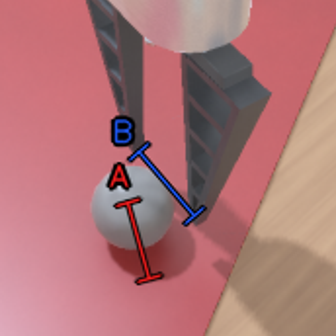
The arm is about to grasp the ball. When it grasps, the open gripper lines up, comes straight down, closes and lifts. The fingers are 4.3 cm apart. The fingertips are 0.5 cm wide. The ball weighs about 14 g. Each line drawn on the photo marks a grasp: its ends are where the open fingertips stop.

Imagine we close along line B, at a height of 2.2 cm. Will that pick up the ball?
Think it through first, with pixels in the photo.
Open fingertips: [139, 151] and [194, 215]
Way in: clear.
The fingers overlap it by 0.6 cm from their tips.
They only catch its edge, so the first finger pushes it aside.
Answer: No.
